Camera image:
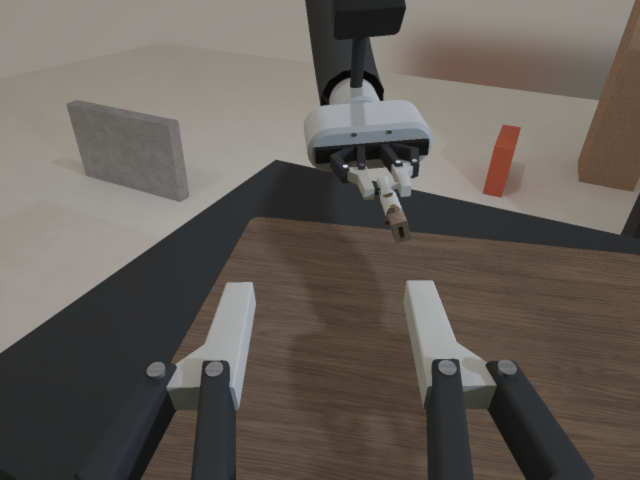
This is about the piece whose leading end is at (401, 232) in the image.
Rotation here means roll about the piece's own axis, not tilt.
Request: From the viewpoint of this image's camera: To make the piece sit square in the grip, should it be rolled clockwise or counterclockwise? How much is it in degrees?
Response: 14° clockwise
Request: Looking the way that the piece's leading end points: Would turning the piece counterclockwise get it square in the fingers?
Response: yes
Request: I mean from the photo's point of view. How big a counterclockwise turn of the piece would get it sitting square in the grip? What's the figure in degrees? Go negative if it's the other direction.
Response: -14
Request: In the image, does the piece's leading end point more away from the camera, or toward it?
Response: toward
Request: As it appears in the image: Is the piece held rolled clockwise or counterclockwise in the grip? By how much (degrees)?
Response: 14° counterclockwise
